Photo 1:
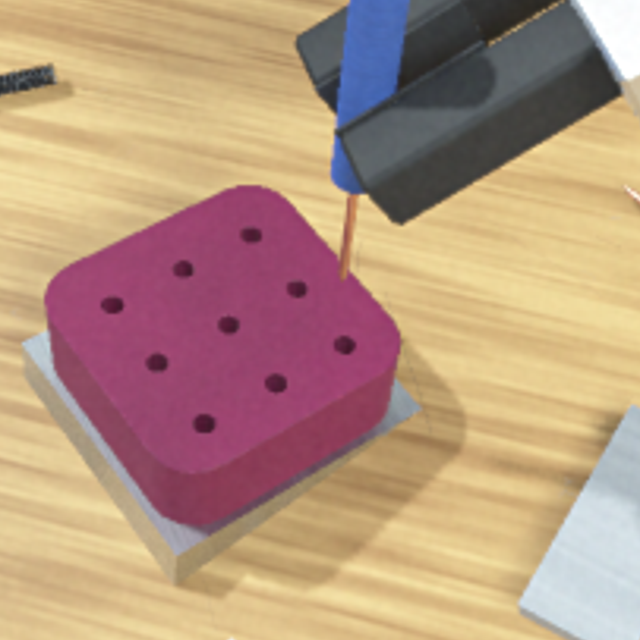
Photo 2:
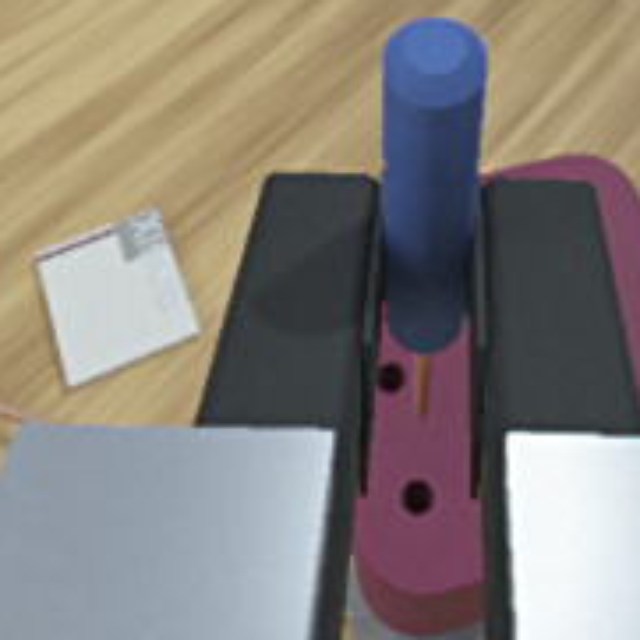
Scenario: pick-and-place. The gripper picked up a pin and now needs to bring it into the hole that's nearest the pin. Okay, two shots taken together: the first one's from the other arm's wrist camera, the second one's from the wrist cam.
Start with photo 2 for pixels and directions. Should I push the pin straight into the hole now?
No. Shift the pin 2.6 mm nearer to the camera. Then slide it straight in.
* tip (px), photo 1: (341, 281)
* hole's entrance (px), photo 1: (345, 344)
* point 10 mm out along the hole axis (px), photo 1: (348, 317)
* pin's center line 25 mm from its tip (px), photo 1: (352, 202)
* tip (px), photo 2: (421, 418)
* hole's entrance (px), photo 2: (417, 497)
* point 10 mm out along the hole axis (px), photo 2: (418, 473)
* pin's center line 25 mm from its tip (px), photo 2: (424, 342)
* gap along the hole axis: 23.5 mm
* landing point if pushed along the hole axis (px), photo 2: (419, 477)
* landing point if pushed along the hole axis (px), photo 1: (333, 347)
